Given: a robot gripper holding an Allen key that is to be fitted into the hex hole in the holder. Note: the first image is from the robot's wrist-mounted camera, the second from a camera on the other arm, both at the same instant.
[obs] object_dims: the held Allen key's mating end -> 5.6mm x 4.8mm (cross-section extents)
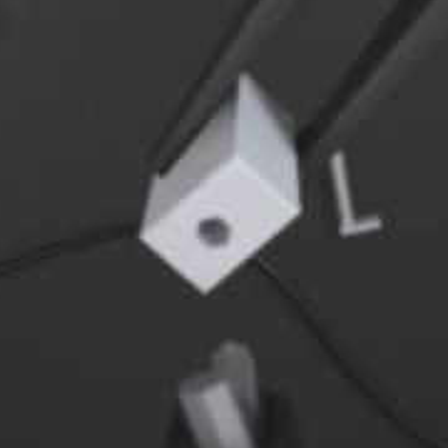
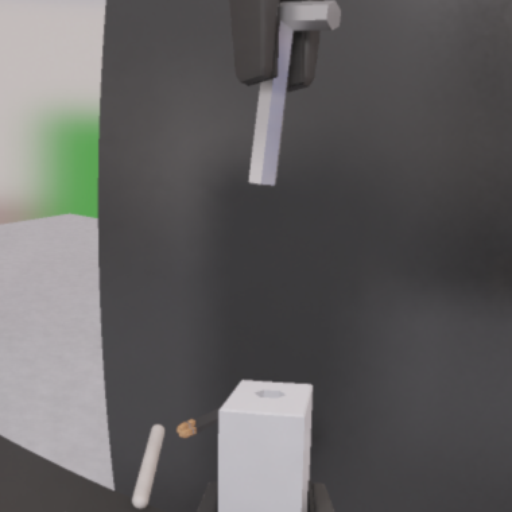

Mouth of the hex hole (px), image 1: [213, 232]
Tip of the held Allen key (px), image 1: [232, 358]
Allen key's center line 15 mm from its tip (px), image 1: [233, 404]
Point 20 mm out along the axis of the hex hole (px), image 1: [208, 288]
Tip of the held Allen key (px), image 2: [262, 184]
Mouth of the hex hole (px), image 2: [270, 394]
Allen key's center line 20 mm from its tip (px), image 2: [274, 80]
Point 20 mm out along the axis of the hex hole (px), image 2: [273, 294]
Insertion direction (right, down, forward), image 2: [-0.03, 0.98, -0.19]
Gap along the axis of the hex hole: 41.1 mm
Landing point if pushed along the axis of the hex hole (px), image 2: [255, 397]
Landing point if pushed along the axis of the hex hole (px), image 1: [237, 230]
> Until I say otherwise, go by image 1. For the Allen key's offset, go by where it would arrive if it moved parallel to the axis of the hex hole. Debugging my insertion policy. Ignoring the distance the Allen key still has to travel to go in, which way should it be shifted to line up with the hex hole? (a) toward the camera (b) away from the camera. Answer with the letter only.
b
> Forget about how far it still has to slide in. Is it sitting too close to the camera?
Yes
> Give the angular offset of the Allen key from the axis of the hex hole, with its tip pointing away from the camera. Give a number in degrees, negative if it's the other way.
10
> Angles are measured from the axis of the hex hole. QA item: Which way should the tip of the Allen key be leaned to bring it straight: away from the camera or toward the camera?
The tip should be leaned 10° toward the camera.
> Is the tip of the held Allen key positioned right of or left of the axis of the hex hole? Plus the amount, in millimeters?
3.9 mm right
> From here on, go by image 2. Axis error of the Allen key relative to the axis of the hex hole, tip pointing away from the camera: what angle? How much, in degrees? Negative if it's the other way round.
9
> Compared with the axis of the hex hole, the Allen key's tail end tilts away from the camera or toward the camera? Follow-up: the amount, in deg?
9° toward
